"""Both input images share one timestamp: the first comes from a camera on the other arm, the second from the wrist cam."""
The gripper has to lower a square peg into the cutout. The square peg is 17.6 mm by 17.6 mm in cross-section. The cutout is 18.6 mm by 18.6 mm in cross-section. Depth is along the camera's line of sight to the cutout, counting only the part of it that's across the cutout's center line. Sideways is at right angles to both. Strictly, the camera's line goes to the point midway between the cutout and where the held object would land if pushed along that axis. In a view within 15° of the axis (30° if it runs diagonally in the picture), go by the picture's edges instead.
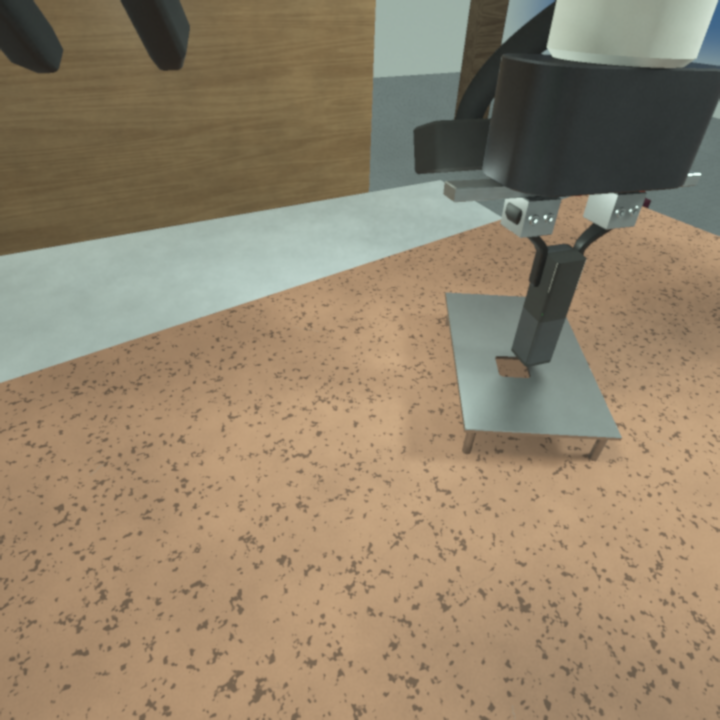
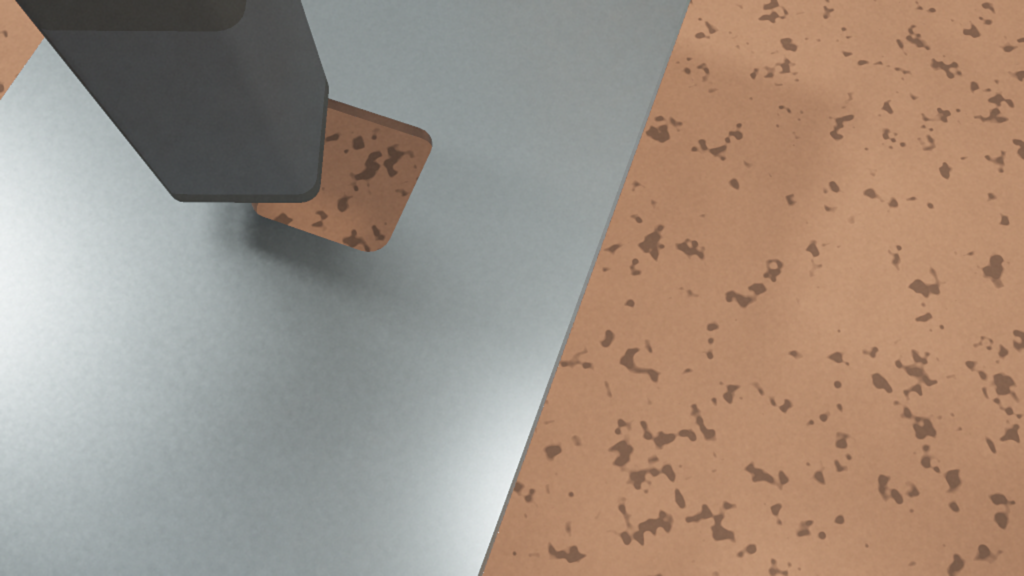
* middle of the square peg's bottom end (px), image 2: (251, 136)
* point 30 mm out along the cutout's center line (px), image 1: (525, 325)
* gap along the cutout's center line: 7 mm
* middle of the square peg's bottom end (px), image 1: (530, 355)
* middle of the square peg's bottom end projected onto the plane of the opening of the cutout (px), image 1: (527, 364)
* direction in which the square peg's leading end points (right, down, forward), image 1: [-0.03, 0.77, 0.64]
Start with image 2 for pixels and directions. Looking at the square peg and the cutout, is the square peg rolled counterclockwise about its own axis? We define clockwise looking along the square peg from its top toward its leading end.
yes
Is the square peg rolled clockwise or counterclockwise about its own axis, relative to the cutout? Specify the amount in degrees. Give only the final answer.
counterclockwise, 20°
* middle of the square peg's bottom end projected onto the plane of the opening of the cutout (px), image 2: (266, 166)
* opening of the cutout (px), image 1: (512, 366)
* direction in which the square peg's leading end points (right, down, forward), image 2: [-0.01, 0.36, 0.93]
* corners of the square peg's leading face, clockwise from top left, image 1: (509, 348), (535, 343), (552, 362), (525, 367)
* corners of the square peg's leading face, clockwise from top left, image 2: (186, 73), (330, 74), (319, 203), (166, 202)
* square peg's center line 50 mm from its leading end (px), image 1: (553, 281)
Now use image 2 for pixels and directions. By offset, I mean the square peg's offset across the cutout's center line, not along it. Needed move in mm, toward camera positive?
5 mm
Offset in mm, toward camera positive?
-5 mm
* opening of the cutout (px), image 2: (343, 171)
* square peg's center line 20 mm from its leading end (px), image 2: (193, 28)
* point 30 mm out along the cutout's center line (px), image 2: (285, 11)
